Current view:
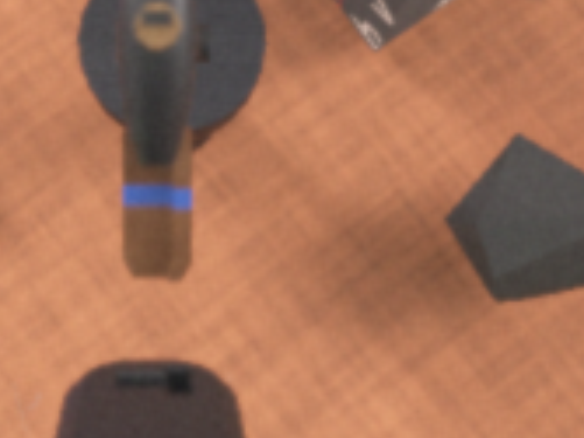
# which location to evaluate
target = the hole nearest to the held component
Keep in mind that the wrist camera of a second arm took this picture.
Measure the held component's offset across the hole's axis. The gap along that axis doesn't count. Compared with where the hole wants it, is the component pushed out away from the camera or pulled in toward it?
Pushed out

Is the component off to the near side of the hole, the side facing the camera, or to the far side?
far
